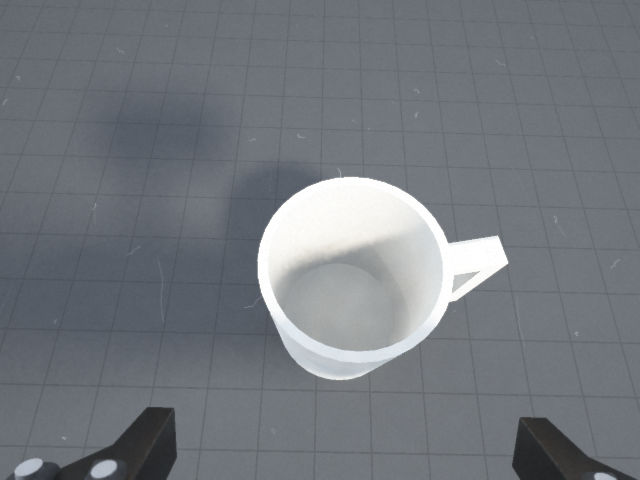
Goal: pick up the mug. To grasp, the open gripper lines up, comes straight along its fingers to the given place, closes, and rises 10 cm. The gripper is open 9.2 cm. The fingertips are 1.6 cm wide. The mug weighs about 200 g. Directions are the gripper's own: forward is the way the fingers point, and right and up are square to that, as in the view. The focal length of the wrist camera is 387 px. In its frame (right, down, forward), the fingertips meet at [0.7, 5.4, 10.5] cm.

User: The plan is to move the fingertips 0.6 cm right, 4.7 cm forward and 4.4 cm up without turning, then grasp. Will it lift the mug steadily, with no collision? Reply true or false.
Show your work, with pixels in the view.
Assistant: Open fingertips: [234, 238] and [485, 246]
Their height above the table: 9.3 cm
Way in: clear.
The fingers overlap it by 0.6 cm from their tips.
Width at the pads: 6.7 cm
Once gripped, the pads press on it head-on.
Weight: about 200 g
Center of mass: [357, 296]
The pads can hold that.
Answer: true

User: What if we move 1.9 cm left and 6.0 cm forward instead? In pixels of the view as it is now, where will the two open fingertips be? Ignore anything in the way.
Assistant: [181, 332] and [399, 338]

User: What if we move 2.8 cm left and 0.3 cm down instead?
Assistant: [72, 440] and [411, 449]

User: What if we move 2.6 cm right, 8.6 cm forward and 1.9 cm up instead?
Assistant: [292, 275] and [484, 281]
